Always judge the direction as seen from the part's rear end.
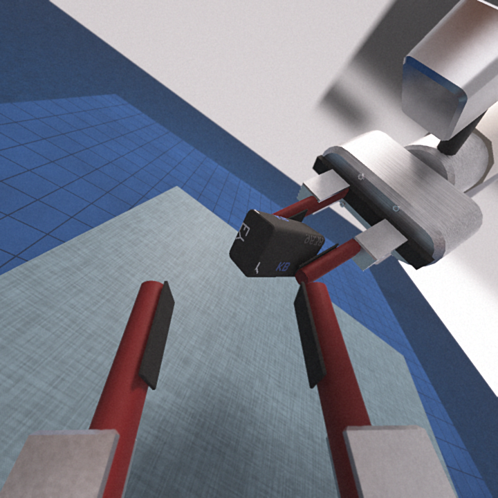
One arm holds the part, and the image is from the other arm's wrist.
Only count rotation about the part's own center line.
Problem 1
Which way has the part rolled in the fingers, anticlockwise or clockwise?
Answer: Clockwise
